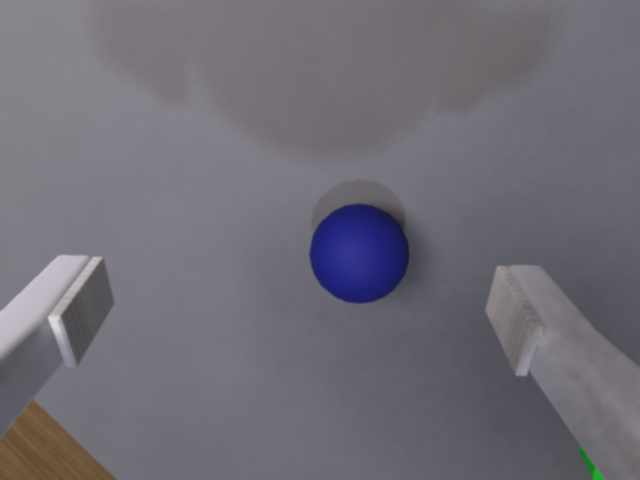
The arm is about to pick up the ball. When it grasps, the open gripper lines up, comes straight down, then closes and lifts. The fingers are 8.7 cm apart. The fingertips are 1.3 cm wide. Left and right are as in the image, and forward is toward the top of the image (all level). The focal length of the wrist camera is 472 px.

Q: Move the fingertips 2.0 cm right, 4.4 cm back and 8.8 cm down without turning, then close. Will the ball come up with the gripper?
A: Yes.
